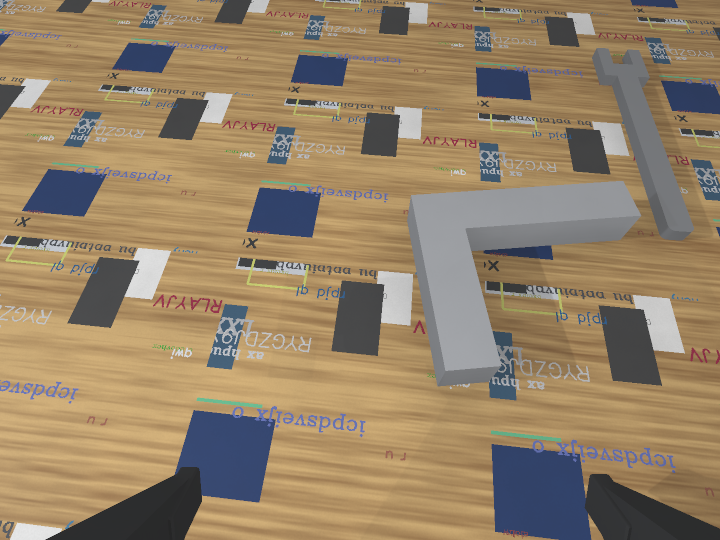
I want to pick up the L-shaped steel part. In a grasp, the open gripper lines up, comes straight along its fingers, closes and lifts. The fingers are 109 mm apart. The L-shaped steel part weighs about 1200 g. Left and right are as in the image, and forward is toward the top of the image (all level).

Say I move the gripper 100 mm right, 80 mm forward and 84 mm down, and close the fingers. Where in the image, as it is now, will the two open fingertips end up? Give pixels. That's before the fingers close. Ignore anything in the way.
(461, 337) and (665, 341)

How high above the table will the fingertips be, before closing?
14 mm

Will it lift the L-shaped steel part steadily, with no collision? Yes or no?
No
